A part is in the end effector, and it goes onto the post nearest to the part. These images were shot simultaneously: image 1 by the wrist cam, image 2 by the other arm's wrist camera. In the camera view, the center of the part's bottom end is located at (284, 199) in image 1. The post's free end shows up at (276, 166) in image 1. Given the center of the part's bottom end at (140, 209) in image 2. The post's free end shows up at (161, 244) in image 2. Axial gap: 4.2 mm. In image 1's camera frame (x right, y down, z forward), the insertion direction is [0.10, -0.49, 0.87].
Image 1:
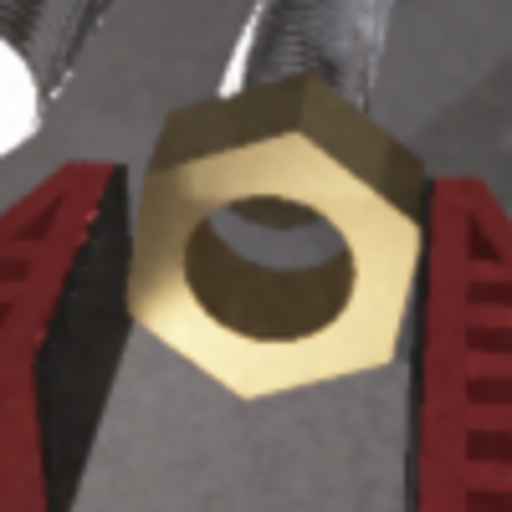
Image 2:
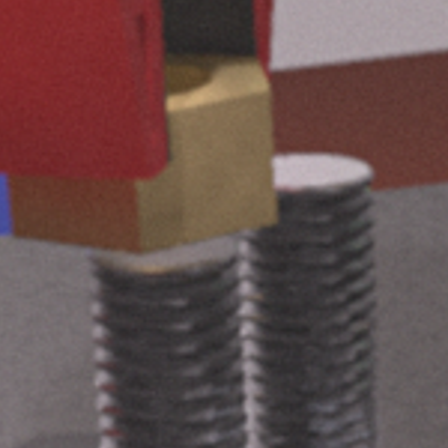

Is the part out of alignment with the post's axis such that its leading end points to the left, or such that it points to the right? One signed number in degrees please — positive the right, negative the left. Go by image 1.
-2
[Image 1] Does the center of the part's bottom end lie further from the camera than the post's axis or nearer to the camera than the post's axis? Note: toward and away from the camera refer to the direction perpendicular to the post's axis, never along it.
Further
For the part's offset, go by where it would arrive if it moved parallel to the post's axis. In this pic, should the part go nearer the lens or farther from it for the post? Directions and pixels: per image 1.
Nearer
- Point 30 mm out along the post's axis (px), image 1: (225, 328)
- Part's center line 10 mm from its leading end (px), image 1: (274, 251)
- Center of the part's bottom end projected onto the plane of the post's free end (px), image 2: (143, 247)
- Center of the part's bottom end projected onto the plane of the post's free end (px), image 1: (290, 179)
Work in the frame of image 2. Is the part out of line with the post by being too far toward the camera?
Yes
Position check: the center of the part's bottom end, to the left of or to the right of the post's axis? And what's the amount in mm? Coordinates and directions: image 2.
1.9 mm left
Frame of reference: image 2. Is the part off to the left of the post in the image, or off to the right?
It's off to the left.
